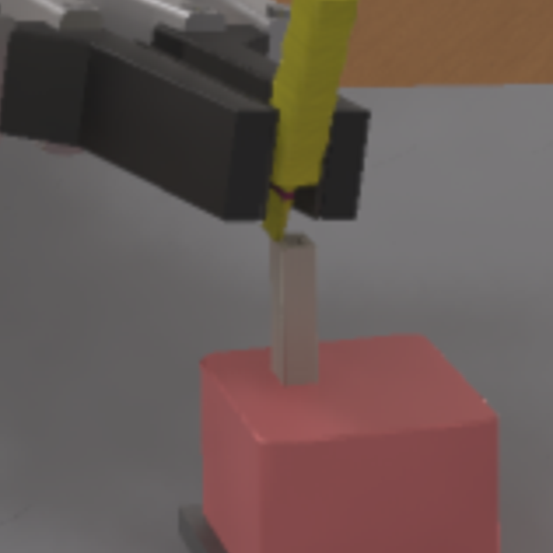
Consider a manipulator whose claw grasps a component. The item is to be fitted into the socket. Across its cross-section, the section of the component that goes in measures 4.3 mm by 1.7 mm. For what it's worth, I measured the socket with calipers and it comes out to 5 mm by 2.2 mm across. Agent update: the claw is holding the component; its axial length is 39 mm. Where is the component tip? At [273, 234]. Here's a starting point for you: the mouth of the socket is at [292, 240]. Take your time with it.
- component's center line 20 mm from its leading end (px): [301, 109]
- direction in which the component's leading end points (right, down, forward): [-0.22, 0.91, 0.36]
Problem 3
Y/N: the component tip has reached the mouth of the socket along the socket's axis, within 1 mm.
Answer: yes
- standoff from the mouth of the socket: 1 mm
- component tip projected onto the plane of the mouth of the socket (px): [273, 239]
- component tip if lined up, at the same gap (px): [292, 236]
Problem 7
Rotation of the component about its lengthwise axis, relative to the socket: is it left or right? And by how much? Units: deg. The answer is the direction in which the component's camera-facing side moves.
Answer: Hard to tell from this view: somewhere between 9.0 deg right and 62.0 deg right. I'd look again from closer, or from another side.
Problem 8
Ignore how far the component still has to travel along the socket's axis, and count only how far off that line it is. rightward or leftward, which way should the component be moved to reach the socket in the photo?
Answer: rightward
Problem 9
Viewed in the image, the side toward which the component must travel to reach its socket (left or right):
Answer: Right
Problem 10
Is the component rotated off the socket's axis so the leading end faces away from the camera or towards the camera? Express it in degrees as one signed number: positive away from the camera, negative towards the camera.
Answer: +13.3
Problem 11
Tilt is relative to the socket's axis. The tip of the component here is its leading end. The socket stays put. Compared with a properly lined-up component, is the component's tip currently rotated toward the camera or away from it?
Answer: The tip is rotated 13.3° away from the camera.
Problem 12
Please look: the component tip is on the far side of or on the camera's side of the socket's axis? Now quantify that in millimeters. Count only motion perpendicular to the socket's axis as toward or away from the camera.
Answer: 1 mm to the far side
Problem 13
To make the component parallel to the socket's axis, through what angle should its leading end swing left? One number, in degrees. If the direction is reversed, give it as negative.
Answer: -12.1
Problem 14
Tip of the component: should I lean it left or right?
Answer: Right.
